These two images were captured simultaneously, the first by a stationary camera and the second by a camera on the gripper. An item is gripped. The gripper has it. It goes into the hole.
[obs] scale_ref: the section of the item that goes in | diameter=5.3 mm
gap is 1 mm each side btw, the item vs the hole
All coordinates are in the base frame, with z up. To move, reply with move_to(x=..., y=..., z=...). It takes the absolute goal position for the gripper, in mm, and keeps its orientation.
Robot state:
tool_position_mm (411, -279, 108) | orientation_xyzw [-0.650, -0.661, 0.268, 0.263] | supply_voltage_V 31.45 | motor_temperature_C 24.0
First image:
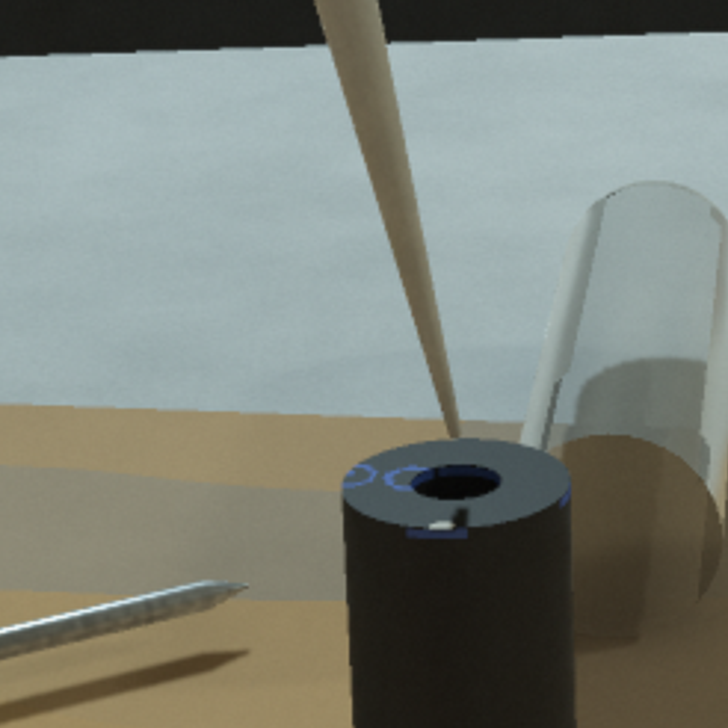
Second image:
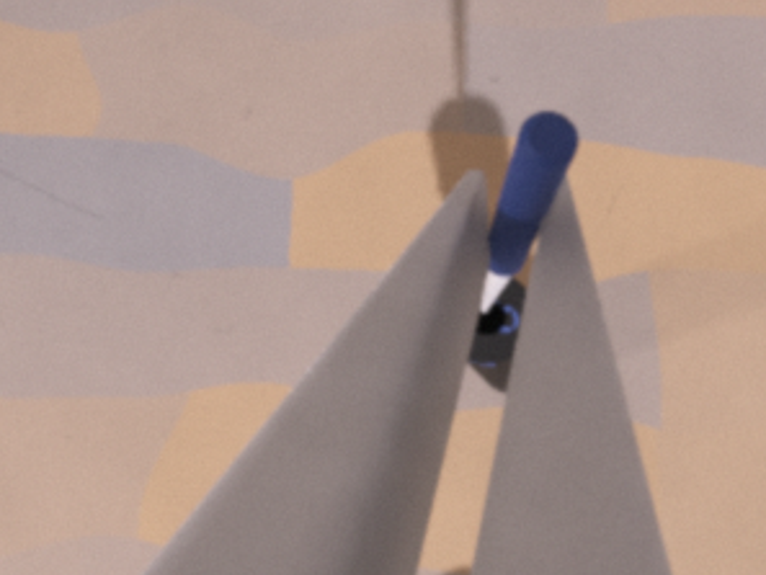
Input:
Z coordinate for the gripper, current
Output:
108 mm

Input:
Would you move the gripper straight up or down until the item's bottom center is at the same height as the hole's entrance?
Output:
move_to(x=411, y=-279, z=104)

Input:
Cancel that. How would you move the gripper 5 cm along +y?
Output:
move_to(x=411, y=-229, z=108)

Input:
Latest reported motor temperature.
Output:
24.0 C
